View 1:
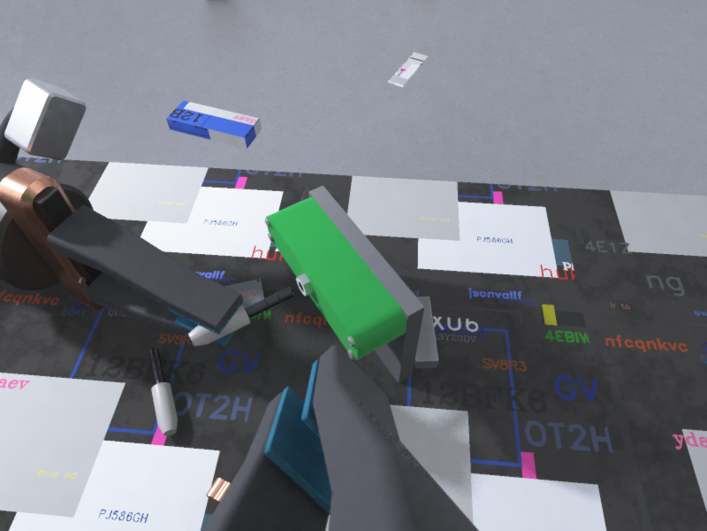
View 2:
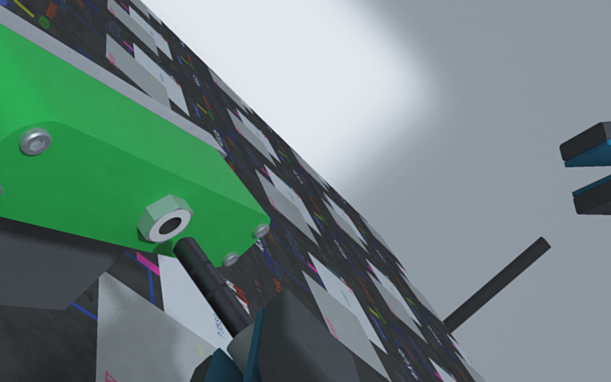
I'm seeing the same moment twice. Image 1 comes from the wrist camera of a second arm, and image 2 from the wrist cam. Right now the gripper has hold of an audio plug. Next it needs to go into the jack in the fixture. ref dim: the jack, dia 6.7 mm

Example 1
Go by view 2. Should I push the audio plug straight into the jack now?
Yes. It's lined up and straight, so push it straight in.
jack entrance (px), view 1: (301, 286)
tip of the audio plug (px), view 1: (292, 291)
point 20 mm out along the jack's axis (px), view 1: (270, 301)
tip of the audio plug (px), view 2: (181, 242)
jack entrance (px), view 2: (170, 225)
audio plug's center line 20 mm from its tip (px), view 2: (224, 303)
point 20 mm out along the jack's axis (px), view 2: (211, 285)
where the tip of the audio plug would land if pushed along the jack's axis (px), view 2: (170, 225)
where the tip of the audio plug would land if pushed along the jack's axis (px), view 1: (301, 286)
